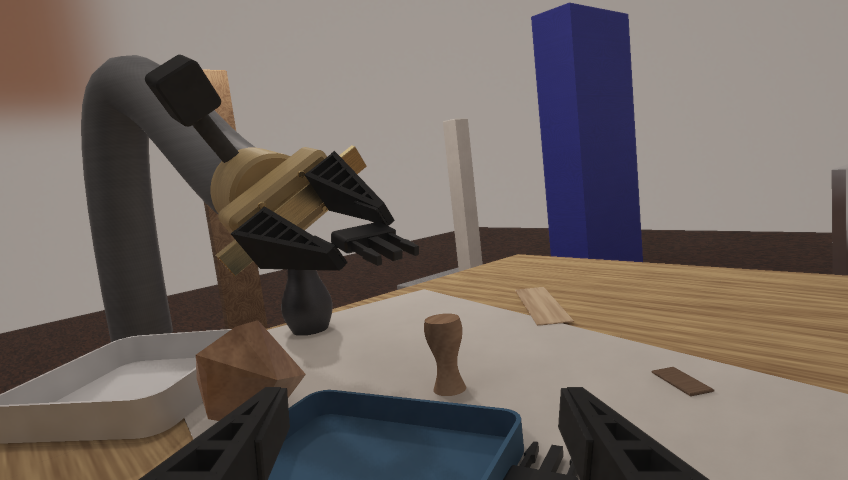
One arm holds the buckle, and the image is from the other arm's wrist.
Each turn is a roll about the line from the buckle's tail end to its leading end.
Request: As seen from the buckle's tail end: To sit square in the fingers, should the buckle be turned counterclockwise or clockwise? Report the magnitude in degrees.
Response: 30° clockwise
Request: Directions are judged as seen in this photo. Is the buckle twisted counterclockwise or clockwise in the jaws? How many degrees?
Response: 30° clockwise
